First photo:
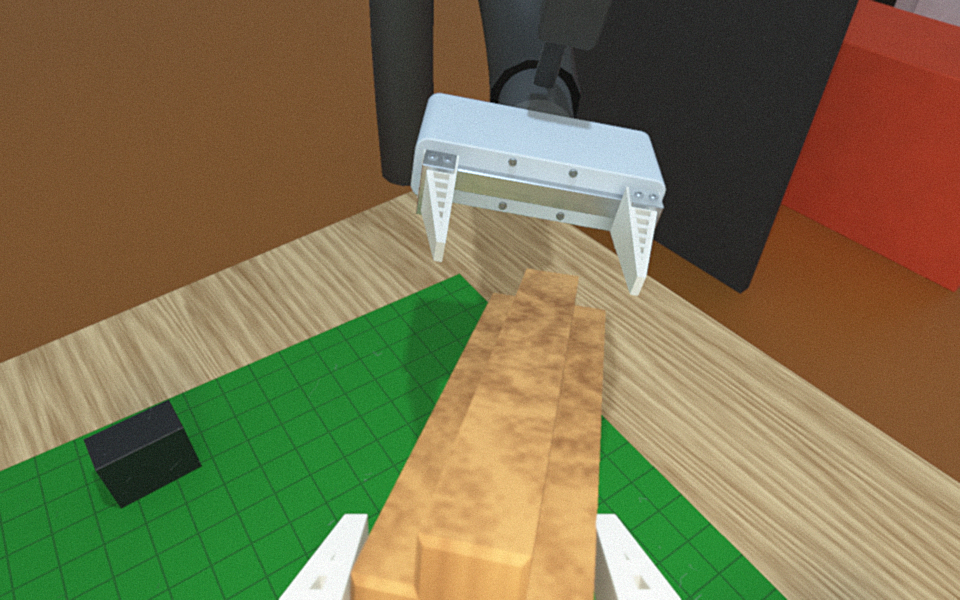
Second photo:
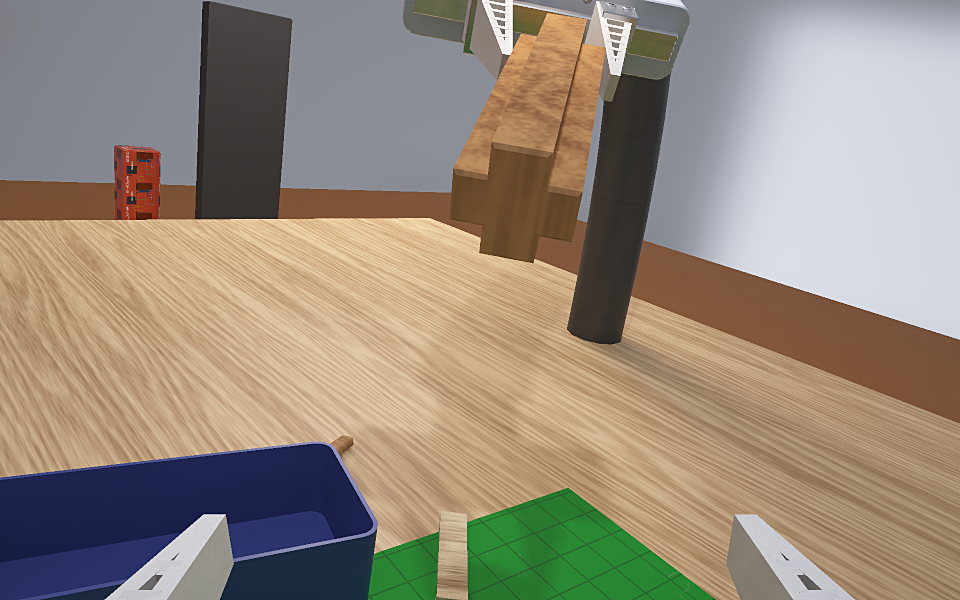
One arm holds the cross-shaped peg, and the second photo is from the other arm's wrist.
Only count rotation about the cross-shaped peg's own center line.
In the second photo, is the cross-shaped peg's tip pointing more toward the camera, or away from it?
Toward

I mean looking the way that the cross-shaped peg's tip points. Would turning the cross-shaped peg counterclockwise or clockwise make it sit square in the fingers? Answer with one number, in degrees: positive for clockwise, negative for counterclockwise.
-5
